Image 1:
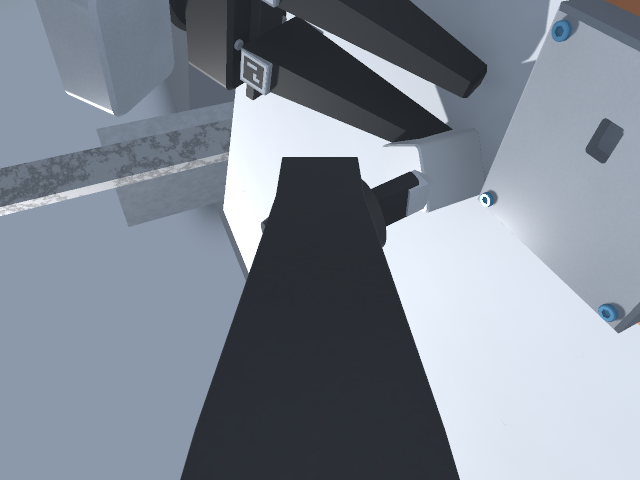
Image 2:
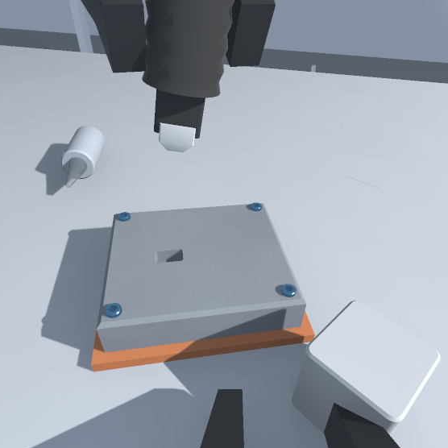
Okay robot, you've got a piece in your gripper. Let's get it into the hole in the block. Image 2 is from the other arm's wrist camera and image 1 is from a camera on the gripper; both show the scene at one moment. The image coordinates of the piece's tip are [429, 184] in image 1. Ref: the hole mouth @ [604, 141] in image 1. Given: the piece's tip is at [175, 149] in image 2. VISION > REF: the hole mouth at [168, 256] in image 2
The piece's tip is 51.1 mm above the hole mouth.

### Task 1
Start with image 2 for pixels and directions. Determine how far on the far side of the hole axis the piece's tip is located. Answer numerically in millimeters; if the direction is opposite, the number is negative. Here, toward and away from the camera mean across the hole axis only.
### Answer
-9.7
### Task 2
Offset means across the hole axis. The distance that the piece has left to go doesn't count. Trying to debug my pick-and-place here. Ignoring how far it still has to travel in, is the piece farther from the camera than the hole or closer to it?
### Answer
Closer
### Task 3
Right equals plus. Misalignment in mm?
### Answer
6.0 mm
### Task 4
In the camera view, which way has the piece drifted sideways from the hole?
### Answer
To the right
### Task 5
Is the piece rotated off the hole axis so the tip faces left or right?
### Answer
left
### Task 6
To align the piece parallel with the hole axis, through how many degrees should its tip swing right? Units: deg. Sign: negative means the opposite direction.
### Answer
10.3
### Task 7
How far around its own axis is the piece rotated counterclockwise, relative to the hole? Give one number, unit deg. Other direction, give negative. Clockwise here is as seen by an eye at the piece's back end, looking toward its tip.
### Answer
-2.3
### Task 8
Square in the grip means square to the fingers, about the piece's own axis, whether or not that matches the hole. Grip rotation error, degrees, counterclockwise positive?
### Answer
-10.8°
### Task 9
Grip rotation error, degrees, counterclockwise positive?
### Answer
-10.8°
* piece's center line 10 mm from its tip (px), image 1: [396, 200]
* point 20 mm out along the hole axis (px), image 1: [552, 158]
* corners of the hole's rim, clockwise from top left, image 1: [604, 116], [626, 130], [603, 165], [583, 150]
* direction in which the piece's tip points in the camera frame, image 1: [0.88, -0.41, 0.22]
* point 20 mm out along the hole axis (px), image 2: [164, 216]
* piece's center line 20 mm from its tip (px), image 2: [182, 79]
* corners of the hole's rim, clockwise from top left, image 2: [154, 251], [182, 249], [183, 260], [154, 263]
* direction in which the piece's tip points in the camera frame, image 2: [-0.21, 0.77, 0.61]
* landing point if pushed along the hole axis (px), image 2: [185, 270]
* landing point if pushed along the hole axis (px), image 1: [567, 141]
